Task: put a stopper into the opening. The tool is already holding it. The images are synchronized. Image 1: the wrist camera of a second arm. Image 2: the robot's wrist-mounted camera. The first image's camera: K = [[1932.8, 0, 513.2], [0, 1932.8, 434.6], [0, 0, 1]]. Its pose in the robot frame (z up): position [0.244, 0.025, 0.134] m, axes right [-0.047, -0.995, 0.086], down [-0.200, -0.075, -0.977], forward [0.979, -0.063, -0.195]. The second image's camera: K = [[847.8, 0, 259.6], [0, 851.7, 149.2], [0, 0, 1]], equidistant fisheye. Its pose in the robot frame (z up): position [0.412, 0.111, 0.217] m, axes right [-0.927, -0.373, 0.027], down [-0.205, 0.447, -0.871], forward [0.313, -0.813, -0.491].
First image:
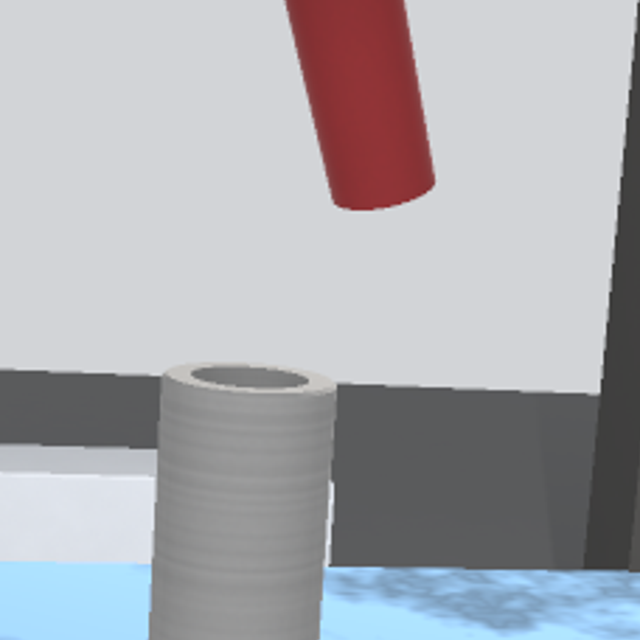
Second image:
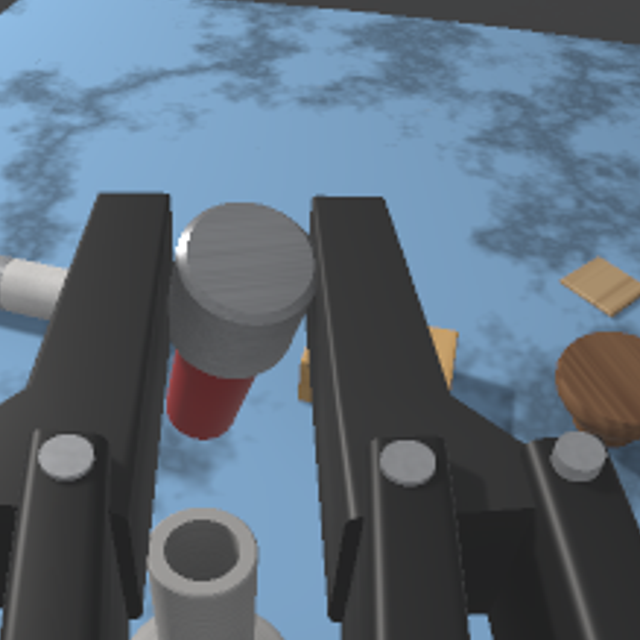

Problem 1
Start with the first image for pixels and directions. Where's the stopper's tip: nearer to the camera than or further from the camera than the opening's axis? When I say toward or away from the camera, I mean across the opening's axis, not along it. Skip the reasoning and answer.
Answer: further
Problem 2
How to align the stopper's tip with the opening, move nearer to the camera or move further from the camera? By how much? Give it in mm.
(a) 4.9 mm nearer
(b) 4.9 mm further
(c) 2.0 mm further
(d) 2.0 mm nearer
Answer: a
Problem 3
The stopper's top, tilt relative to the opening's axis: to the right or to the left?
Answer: left
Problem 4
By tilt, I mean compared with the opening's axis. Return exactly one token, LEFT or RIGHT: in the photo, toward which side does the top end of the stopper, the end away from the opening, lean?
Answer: LEFT
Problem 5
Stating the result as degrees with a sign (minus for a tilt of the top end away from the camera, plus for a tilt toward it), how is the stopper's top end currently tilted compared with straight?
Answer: +15.8°
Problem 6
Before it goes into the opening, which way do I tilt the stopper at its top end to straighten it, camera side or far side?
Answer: Far side
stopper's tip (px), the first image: (383, 189)
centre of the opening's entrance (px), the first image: (250, 377)
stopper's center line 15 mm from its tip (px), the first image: (356, 54)
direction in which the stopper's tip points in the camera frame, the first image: [0.16, 0.87, 0.47]
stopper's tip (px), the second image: (201, 406)
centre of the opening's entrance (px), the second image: (202, 549)
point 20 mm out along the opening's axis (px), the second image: (199, 475)
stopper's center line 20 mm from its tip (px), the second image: (219, 351)
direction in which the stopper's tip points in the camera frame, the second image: [-0.18, 0.64, 0.75]
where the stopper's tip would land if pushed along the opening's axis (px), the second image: (203, 485)
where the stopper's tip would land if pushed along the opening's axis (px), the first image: (370, 377)
